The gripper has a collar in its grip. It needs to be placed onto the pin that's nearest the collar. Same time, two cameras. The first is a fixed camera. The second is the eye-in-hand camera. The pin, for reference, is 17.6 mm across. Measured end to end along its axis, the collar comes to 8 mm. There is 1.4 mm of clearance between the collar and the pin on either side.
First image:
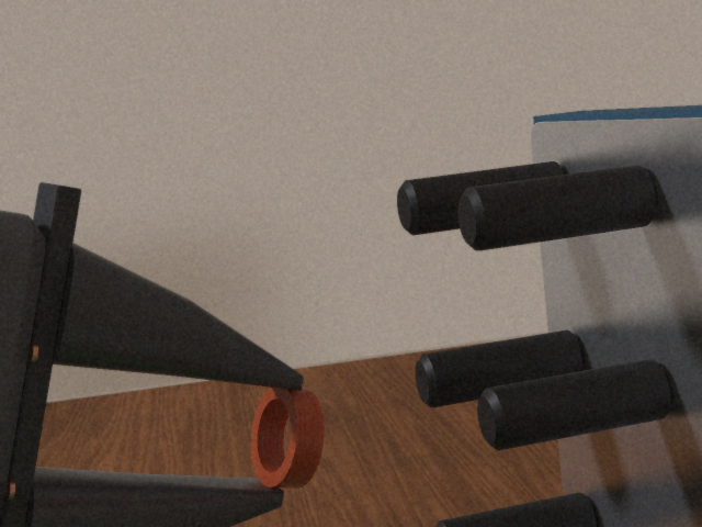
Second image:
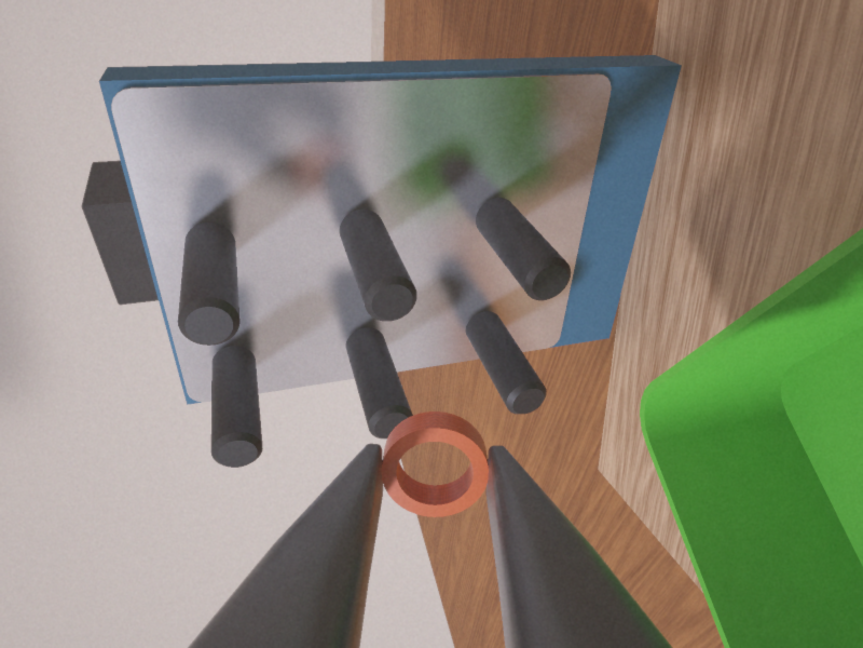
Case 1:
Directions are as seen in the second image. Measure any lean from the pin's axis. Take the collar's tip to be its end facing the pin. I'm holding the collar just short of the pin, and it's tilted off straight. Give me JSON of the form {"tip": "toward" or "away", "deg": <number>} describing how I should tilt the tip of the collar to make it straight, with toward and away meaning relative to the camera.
{"tip": "toward", "deg": 18}

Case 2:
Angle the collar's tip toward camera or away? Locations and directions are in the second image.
toward

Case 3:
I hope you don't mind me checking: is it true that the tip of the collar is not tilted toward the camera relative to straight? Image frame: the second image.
Yes

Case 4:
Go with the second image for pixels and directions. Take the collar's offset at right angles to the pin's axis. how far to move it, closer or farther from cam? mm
closer, 18.3 mm

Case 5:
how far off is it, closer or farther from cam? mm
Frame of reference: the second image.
farther, 18.3 mm

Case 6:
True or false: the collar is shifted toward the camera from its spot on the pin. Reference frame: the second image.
False

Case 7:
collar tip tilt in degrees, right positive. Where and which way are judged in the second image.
12

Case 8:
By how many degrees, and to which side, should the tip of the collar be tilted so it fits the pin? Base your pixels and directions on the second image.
12° to the left

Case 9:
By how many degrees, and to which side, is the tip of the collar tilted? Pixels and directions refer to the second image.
12° to the right
